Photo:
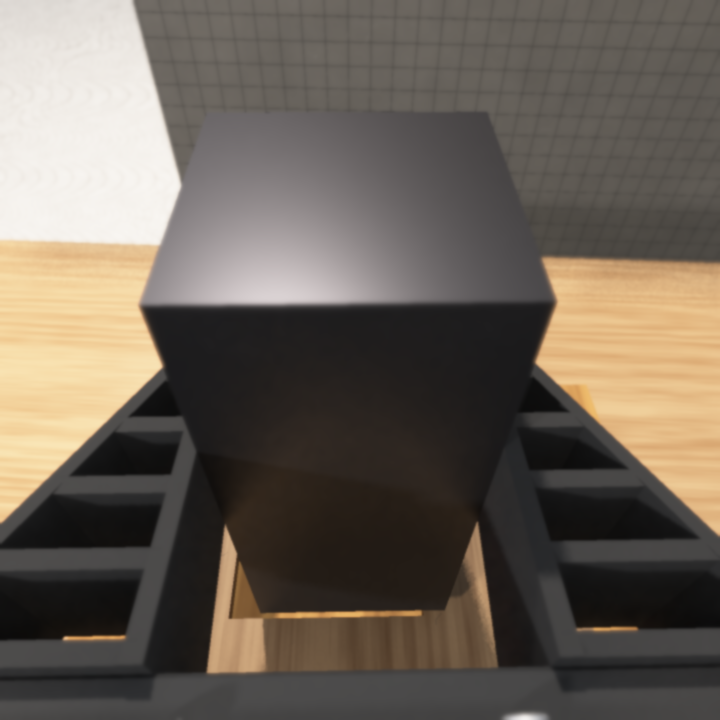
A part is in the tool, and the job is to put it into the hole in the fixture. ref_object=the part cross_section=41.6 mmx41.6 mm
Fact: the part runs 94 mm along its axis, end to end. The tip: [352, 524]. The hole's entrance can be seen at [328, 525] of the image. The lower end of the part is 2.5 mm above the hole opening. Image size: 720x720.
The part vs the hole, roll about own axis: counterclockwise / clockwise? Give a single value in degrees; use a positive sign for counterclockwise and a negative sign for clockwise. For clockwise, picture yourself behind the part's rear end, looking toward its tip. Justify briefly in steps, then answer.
Across its tip, its midline runs from [268, 525] to [435, 523]
Matched to the hole, that would run from [268, 525] to [435, 523]
So it's rolled about 0°
=> 0
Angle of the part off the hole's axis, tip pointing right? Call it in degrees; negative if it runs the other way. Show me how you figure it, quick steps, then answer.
Tip at [352, 524]
50 mm back along its center line: [350, 404]
If it were straight, that would be at [350, 404]
The difference has a component of 0.2 px right
At about 5.46 px/mm, that's 0.2 / 5.46 = 0.0 mm
Its rear end leans asin(0.0 / 50) = 0° that way
=> 0
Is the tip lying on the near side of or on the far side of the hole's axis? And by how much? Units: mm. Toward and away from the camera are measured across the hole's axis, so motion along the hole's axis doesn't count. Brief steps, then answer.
Tip at [352, 524], hole at [328, 525]
Gap along the axis ≈ 2.5 mm
Pushed straight in, it lands at [352, 528]
Its miss has a component of 5.5 px to the near side
Scale that way ≈ 3.72 px/mm
Offset = 5.5 / 3.72 = 1.5 mm
=> 1.5 mm to the near side
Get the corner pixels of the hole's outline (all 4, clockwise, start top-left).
[250, 451], [409, 449], [423, 615], [228, 619]
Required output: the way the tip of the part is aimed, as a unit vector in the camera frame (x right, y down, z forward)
[-0.01, 0.66, 0.75]
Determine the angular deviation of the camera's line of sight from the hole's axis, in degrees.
25
